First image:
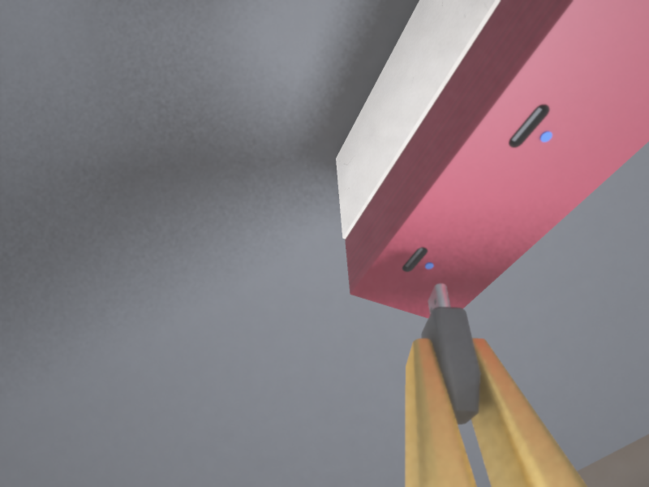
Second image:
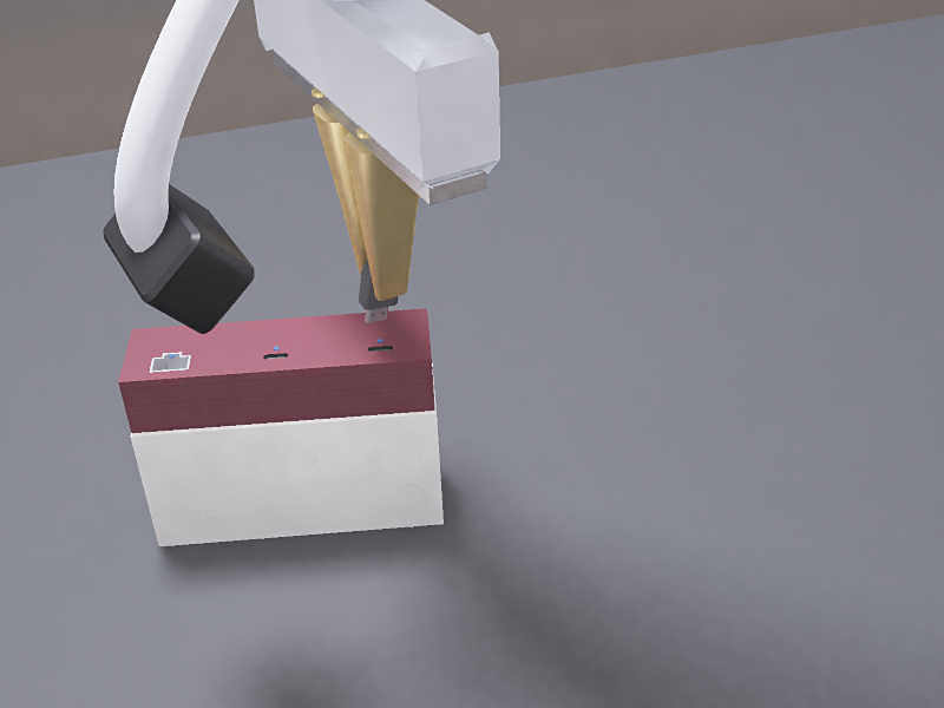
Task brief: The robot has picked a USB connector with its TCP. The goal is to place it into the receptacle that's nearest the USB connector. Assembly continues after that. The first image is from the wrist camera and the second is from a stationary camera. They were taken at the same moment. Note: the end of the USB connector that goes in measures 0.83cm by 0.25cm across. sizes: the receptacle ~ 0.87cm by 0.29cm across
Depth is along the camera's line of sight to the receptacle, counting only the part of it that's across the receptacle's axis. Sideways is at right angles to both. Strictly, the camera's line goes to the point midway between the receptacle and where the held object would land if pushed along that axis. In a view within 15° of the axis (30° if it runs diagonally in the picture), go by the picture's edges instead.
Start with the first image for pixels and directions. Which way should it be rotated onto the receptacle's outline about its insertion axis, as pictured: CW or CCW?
CW
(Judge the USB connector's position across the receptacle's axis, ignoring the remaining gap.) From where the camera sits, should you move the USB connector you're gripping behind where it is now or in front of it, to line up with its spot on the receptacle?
In front
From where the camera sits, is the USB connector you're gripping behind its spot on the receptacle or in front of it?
Behind
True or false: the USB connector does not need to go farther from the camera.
True
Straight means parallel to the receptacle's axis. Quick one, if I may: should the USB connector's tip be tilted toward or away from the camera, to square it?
Away
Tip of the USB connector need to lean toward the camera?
No
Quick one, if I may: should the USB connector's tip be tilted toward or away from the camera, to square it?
Away
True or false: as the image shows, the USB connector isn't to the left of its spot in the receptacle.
True
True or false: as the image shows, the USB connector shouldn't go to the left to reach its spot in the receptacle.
False
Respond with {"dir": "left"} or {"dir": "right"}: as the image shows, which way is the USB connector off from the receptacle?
{"dir": "right"}
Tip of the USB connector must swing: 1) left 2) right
1
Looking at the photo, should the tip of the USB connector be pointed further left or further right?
It should be pointed further left.
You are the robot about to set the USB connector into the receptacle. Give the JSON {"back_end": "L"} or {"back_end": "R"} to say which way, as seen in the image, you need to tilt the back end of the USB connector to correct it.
{"back_end": "R"}
